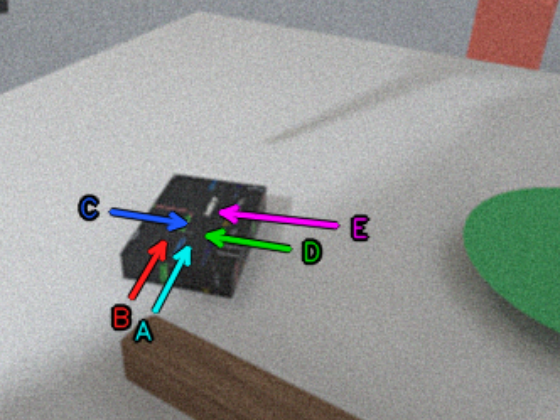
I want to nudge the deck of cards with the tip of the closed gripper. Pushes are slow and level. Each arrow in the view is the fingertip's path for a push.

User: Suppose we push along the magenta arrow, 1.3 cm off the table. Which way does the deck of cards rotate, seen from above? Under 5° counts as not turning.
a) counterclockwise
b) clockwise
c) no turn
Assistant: a
